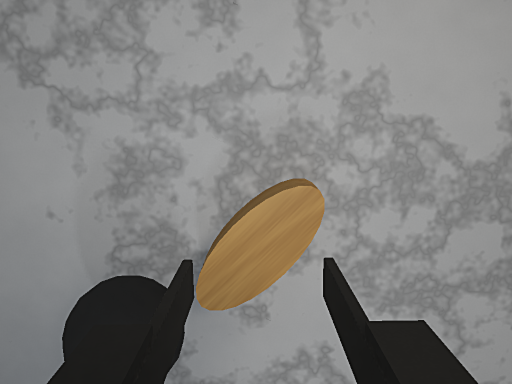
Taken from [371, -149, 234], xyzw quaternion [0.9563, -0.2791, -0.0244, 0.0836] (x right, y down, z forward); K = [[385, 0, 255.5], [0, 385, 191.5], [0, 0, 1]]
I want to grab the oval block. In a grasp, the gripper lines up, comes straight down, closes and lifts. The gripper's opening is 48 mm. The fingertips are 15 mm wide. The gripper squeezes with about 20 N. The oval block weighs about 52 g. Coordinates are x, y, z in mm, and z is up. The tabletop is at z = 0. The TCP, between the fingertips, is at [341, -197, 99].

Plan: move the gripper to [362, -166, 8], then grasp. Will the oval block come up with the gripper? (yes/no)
no

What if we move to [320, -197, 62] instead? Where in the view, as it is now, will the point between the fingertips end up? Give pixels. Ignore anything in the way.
[219, 270]

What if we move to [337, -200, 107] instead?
[252, 299]

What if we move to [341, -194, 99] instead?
[254, 272]

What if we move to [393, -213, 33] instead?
[355, 204]

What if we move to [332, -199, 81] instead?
[241, 276]

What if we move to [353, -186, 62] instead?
[267, 215]
